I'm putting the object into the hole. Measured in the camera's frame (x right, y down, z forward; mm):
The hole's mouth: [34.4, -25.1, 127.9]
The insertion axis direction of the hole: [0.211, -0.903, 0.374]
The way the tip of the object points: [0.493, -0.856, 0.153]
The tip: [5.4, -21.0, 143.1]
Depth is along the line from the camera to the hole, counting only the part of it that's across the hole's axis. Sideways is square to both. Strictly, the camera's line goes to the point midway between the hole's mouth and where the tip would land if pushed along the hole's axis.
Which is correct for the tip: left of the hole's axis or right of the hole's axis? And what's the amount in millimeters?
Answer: 29.2 mm left
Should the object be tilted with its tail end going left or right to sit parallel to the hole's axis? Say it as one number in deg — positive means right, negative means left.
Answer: 18
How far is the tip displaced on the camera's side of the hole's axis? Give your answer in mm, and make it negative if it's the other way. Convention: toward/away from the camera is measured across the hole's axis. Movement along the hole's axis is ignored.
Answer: -14.6
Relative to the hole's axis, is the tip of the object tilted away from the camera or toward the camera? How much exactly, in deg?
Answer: 11° toward
